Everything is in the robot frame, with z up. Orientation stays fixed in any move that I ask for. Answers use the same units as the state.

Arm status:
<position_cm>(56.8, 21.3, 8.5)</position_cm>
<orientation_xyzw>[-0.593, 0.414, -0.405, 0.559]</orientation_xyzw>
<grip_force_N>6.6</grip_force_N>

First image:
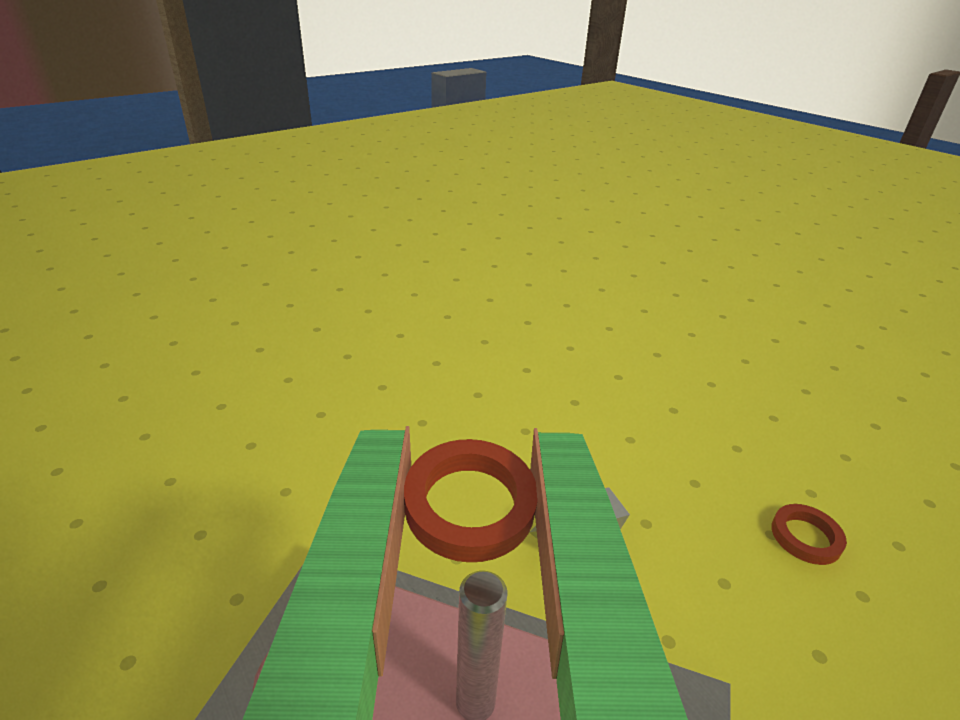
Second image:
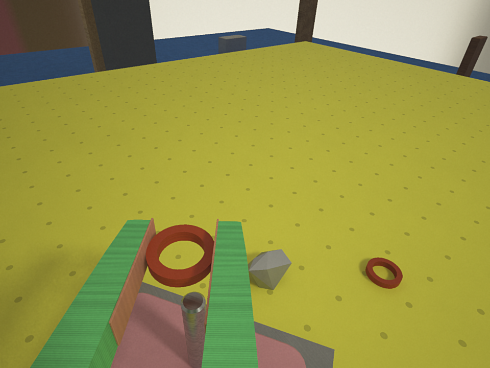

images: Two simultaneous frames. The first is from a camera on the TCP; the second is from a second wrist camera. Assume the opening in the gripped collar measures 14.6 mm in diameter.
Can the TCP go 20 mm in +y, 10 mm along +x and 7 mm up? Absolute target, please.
(57.8, 23.3, 9.2)

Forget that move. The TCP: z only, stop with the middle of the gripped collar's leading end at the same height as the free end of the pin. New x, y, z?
(56.8, 21.3, 6.8)

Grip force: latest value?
6.6 N
